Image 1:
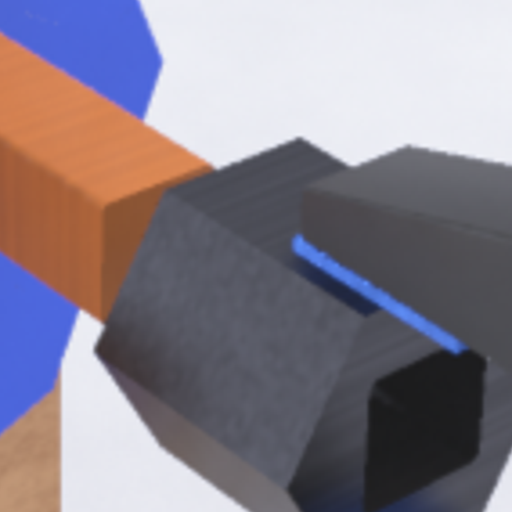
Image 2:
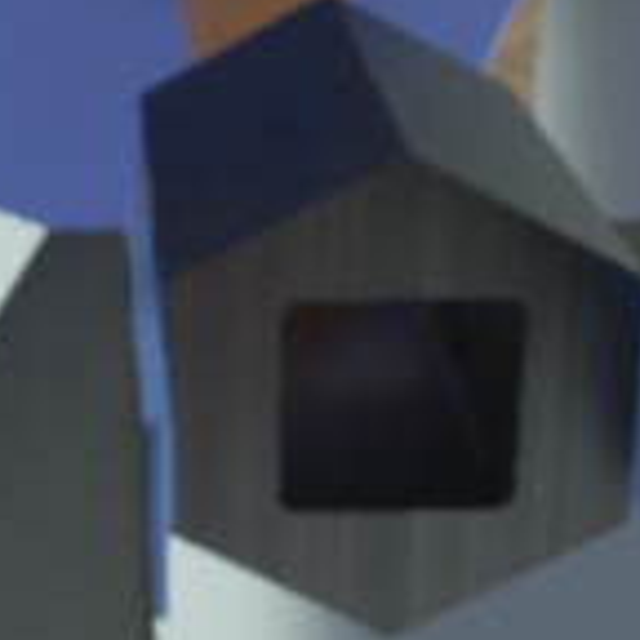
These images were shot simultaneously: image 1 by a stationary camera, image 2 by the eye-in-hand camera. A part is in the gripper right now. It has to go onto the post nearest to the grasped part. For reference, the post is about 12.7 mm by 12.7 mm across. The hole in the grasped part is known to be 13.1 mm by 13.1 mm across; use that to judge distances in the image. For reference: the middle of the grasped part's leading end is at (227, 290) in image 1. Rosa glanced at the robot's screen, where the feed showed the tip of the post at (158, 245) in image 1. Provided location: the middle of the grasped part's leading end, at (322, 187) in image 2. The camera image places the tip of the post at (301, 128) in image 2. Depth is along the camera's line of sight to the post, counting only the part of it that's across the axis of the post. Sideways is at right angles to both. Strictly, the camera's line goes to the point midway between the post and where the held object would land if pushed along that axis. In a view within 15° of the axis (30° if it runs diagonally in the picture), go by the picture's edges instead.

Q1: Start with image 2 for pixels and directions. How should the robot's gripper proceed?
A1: It's lined up and straight, so push it straight on.
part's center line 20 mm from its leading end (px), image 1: (384, 394)
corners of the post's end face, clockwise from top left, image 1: (102, 205), (216, 161), (212, 283), (101, 329)
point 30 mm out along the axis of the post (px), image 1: (387, 396)
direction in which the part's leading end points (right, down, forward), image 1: [-0.66, -0.35, 0.66]
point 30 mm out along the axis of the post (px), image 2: (382, 357)
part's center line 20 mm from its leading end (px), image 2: (381, 353)
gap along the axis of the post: 10 mm
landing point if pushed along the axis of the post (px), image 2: (301, 128)
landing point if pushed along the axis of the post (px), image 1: (158, 245)
